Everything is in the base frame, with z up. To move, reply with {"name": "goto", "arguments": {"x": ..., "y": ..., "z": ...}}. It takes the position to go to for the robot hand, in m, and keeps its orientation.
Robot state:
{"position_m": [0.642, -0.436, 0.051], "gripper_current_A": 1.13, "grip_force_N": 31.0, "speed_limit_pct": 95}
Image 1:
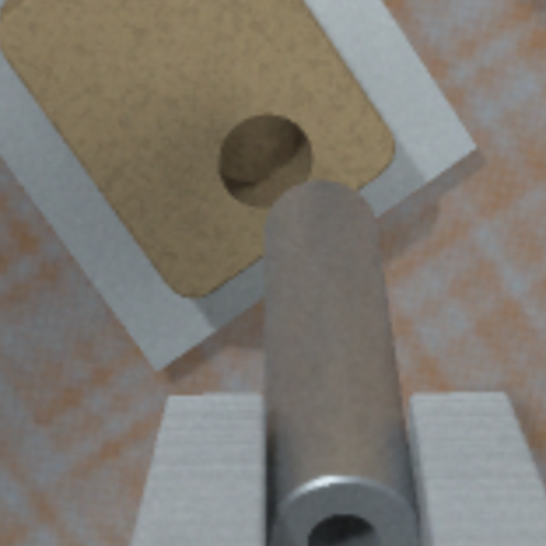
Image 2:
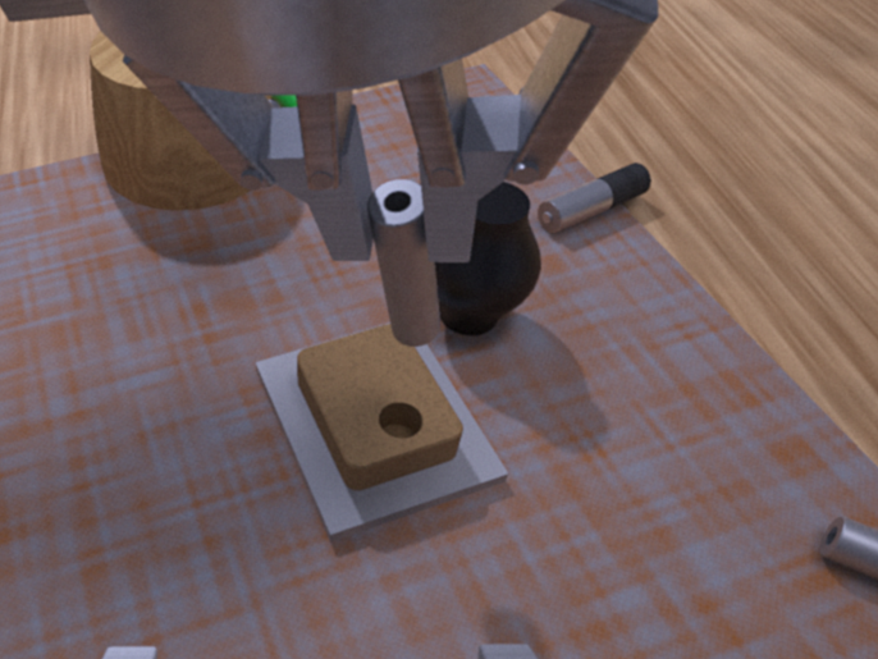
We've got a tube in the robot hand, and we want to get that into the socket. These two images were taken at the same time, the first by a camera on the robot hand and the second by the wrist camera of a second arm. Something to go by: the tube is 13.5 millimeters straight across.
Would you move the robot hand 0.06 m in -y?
{"name": "goto", "arguments": {"x": 0.642, "y": -0.496, "z": 0.051}}
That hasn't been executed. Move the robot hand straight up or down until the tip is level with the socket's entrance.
{"name": "goto", "arguments": {"x": 0.642, "y": -0.436, "z": 0.010}}
